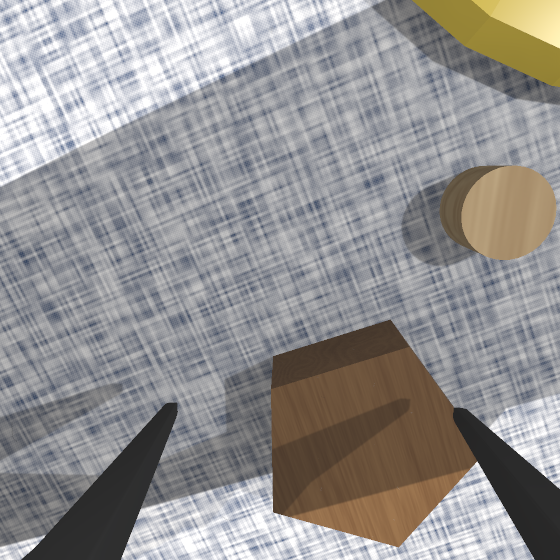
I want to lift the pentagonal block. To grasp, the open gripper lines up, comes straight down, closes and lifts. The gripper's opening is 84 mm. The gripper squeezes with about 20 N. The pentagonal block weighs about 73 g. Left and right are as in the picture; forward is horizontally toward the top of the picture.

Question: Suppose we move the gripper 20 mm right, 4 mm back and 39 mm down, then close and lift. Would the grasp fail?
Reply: No.
